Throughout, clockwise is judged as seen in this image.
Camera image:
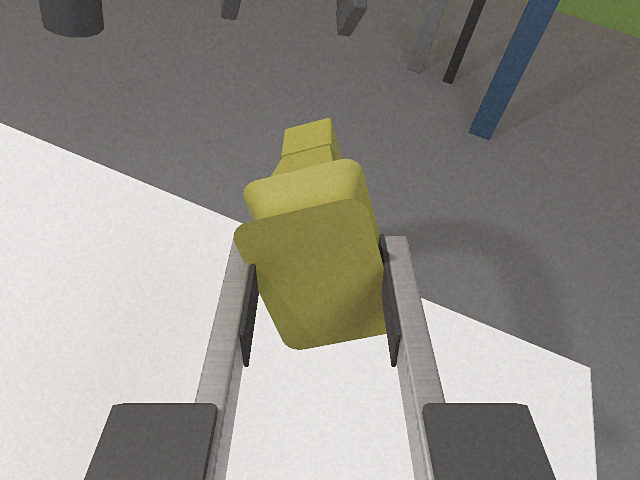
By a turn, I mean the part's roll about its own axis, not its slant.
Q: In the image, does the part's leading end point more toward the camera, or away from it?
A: away

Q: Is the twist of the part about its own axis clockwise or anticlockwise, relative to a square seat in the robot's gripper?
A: anticlockwise
